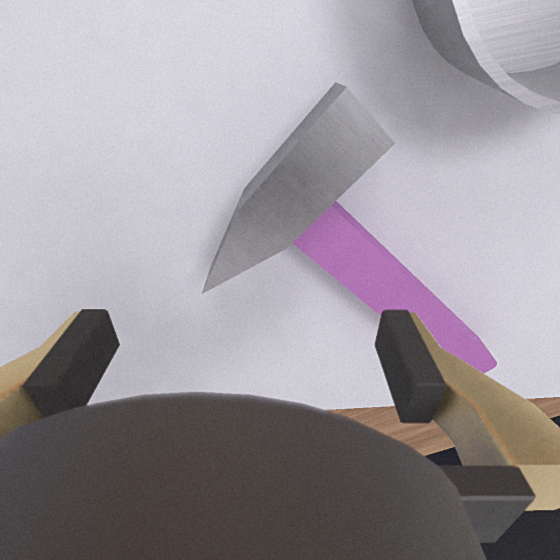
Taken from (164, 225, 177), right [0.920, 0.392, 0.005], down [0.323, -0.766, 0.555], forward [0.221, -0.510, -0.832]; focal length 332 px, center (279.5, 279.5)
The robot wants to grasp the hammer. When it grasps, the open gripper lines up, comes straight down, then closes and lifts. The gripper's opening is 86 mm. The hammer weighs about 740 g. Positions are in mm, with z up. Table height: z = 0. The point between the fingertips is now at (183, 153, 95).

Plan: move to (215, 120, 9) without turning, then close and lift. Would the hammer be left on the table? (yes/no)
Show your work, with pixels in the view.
Open fingertips: (218, 286) and (357, 286)
Their height above the table: 9 mm
Way in: a finger hits the hammer at (378, 289).
Answer: yes
